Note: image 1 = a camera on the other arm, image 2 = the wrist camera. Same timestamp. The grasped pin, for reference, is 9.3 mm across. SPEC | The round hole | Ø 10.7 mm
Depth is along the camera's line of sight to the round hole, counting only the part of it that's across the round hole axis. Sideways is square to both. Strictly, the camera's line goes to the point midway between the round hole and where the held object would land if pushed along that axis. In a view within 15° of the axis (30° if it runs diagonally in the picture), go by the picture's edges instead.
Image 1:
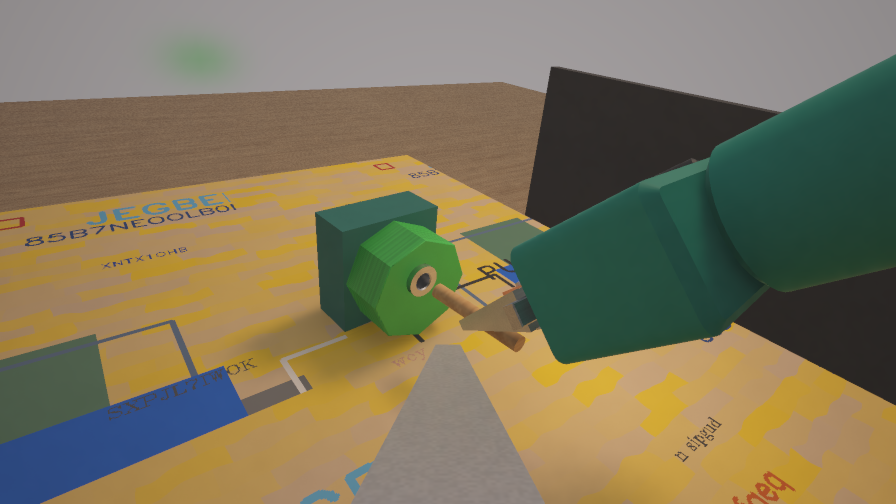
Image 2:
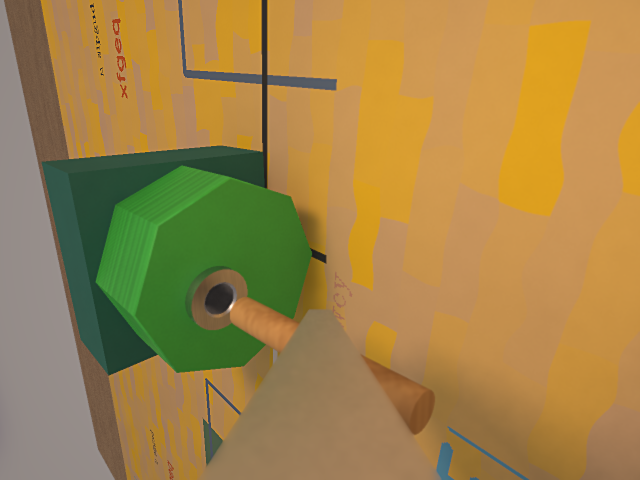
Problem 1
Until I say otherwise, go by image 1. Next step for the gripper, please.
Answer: It's lined up and straight, so push it straight in.
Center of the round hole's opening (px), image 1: (423, 281)
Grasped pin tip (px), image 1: (437, 290)
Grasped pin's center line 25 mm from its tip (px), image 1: (467, 310)
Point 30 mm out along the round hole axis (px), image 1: (456, 304)
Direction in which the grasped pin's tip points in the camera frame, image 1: [-0.69, -0.39, 0.61]
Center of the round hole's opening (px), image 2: (220, 299)
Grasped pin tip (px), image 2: (242, 311)
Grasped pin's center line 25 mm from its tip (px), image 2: (296, 341)
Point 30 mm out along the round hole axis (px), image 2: (279, 336)
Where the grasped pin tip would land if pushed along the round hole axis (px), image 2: (220, 298)
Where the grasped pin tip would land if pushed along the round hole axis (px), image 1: (424, 281)
